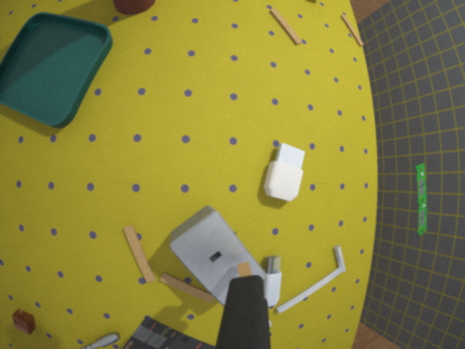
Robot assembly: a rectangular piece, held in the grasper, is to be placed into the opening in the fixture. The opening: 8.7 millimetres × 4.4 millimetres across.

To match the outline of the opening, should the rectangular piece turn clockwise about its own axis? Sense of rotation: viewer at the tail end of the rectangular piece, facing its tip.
No
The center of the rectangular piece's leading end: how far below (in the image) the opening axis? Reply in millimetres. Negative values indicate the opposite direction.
+5
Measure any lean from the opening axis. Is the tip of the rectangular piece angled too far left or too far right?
Too far right
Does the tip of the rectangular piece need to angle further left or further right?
Further left
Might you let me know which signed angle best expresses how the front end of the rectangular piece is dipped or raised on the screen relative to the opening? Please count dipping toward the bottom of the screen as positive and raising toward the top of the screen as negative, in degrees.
-8°
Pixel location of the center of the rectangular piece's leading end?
[243, 264]
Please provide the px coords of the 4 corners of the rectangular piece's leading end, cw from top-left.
[237, 263], [248, 261], [249, 265], [238, 267]
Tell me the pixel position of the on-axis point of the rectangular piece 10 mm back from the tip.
[244, 272]
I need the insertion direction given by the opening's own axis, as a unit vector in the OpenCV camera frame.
[-0.28, 0.03, 0.96]
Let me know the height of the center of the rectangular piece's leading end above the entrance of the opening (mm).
7 mm
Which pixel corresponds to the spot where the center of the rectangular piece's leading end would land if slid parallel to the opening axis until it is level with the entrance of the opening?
[240, 260]
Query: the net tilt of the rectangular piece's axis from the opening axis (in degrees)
15°
